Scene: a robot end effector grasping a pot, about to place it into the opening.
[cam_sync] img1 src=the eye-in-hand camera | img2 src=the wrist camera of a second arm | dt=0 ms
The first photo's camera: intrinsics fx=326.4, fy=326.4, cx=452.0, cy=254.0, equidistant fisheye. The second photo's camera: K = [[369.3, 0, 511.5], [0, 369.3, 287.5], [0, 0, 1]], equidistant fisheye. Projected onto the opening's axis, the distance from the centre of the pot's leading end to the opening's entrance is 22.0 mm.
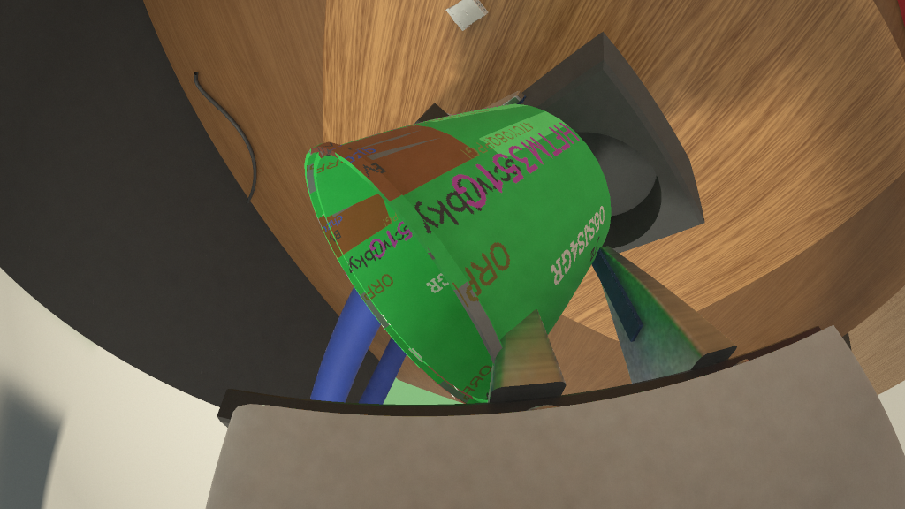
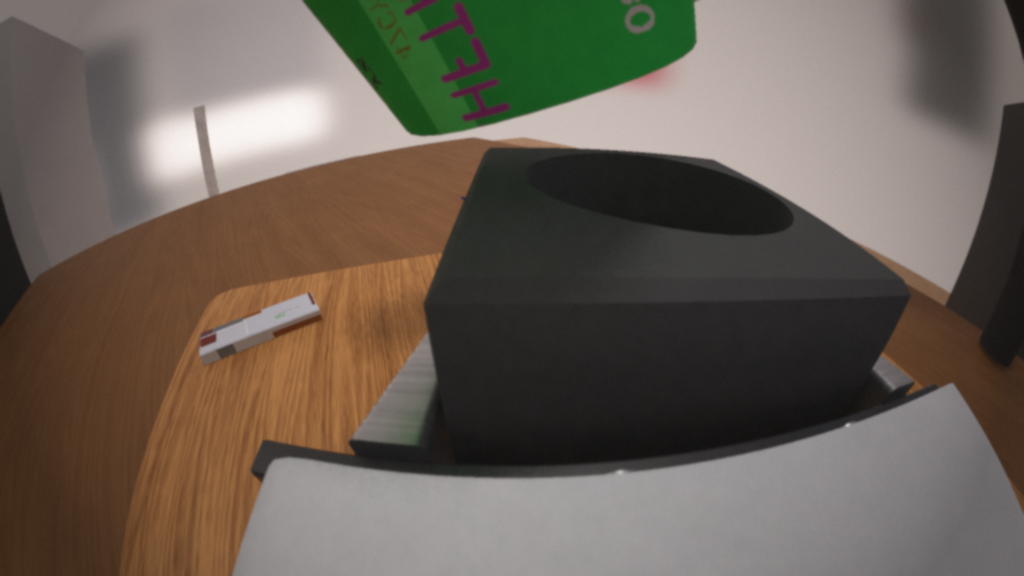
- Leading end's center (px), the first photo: (529, 191)
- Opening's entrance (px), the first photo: (587, 198)
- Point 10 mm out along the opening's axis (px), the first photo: (584, 216)
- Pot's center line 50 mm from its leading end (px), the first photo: (395, 287)
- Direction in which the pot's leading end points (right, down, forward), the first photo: [0.73, -0.53, 0.43]
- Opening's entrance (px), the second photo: (661, 180)
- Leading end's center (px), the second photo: (543, 63)
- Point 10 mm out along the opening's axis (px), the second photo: (666, 133)
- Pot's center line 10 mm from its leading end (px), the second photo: (523, 13)
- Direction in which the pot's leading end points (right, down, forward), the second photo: [0.36, 0.66, 0.66]
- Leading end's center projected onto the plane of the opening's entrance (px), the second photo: (542, 177)
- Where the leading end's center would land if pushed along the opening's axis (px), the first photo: (542, 153)

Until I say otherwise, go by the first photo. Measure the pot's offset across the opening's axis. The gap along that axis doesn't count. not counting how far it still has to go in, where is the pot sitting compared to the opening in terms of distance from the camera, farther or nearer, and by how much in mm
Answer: nearer, 15 mm

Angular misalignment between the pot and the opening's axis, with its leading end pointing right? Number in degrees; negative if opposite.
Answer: 24

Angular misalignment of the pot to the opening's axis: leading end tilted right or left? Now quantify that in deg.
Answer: Right, 24 deg

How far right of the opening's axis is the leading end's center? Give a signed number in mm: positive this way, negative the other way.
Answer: -20

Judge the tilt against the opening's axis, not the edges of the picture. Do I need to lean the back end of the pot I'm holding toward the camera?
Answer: No.

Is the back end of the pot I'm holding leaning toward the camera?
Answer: Yes.
